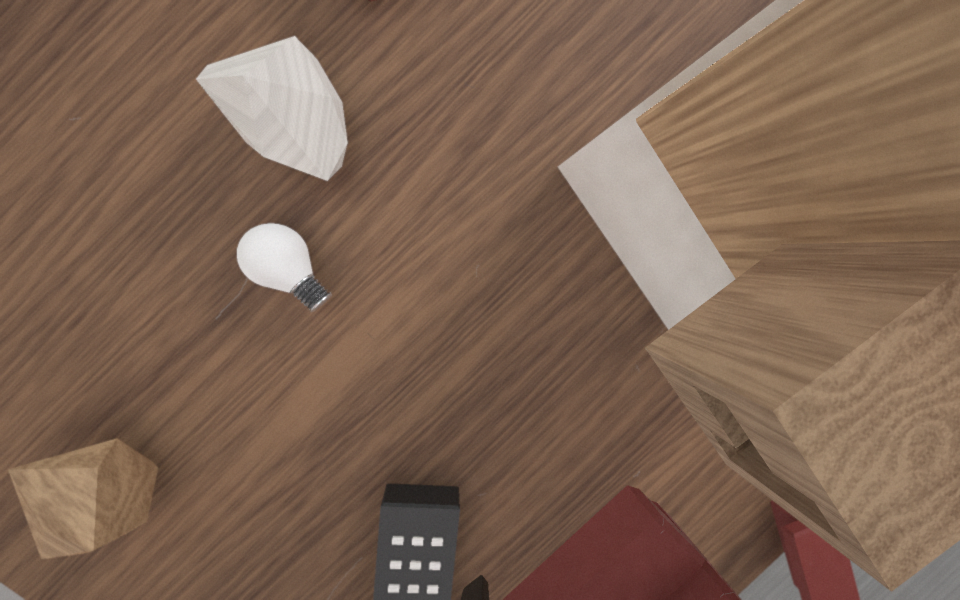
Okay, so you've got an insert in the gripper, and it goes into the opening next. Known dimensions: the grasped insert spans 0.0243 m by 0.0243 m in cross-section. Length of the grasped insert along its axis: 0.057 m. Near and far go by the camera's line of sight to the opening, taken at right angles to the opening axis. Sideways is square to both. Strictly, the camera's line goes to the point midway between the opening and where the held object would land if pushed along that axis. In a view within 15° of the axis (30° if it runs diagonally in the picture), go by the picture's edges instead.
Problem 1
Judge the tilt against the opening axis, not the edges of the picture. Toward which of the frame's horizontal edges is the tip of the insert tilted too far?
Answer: Toward the top edge

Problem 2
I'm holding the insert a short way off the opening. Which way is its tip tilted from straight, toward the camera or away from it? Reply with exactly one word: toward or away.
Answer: toward

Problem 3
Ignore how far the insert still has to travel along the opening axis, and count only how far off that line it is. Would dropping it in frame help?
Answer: No

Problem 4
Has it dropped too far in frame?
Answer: Yes
